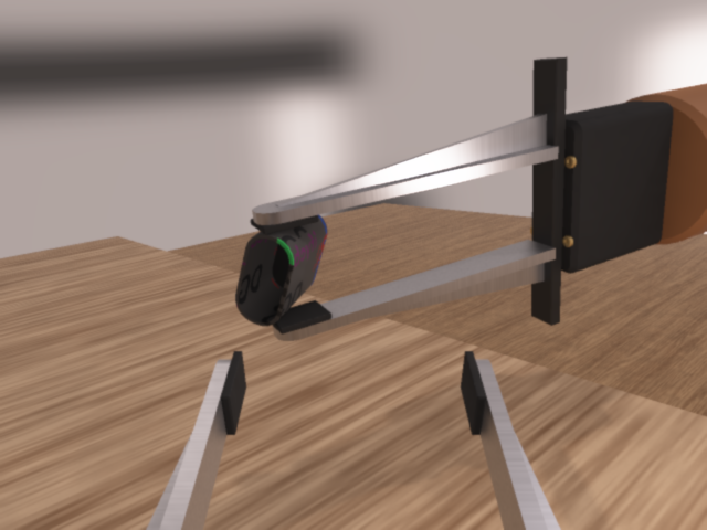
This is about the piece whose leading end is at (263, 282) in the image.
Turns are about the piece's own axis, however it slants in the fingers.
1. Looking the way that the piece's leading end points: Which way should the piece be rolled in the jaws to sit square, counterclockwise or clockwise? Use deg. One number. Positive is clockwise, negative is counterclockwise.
23.0
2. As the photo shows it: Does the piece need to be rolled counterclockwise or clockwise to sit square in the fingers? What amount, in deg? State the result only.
counterclockwise, 23.0°
